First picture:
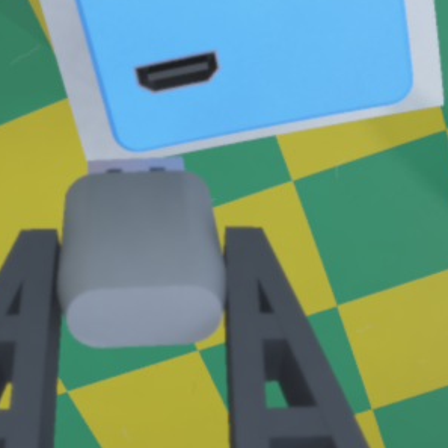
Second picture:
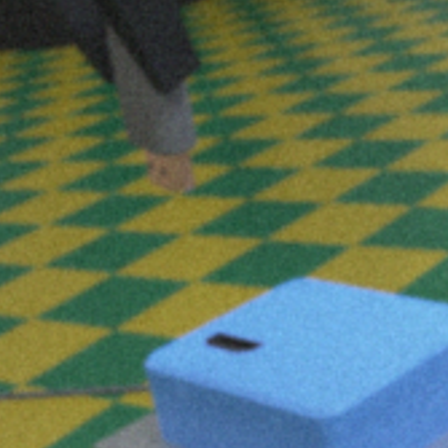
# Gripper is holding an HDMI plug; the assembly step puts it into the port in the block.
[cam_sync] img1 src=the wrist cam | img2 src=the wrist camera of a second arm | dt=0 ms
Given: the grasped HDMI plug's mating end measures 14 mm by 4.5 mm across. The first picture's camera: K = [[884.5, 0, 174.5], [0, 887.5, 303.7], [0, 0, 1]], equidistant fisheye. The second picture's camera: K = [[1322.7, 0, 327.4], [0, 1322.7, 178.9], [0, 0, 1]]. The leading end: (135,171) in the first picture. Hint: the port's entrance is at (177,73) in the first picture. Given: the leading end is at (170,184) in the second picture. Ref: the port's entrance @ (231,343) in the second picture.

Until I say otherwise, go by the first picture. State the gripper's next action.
Tilt the HDMI plug's rear end 3° to the left, pivoting on its leading end. Roll it 12° anticlockwise, as seen from its rear end. Shift the HDMI plug 6.5 mm to the right and 3.0 mm toward the viewer. Then guide it straight in.
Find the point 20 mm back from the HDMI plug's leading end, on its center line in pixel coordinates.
(139,239)
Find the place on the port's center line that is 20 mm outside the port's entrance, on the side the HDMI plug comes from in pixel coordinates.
(178,114)
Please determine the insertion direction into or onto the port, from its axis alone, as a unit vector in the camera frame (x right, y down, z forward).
[0.00, -0.57, 0.82]
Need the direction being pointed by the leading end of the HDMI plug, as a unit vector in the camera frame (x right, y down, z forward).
[-0.06, -0.57, 0.82]
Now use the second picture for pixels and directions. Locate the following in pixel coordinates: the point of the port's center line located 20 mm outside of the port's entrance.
(212,255)
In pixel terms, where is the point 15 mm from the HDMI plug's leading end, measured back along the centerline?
(157,116)
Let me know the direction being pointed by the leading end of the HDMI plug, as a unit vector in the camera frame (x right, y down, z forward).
[0.15, 0.93, 0.33]
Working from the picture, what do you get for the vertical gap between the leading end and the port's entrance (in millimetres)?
35.4
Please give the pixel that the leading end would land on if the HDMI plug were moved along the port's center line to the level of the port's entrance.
(205,340)
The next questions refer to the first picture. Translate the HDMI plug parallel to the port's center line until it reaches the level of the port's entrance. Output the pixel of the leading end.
(142,87)
